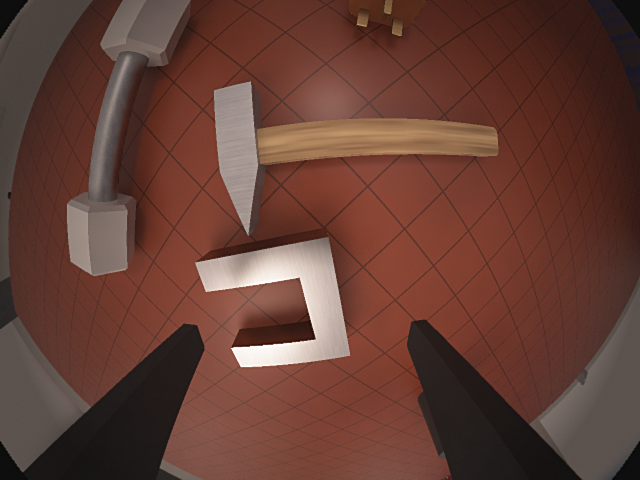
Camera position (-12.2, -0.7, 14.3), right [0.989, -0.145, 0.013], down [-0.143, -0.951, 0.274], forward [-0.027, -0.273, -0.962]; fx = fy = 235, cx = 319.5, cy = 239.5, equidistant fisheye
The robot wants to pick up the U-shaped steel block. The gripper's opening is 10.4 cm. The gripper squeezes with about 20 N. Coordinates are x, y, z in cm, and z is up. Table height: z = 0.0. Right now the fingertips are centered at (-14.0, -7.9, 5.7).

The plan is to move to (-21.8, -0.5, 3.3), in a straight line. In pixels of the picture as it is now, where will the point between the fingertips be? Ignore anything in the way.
(149, 206)

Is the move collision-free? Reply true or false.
false

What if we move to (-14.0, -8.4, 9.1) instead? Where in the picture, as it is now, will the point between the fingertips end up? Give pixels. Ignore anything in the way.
(300, 406)

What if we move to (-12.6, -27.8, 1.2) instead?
(349, 436)
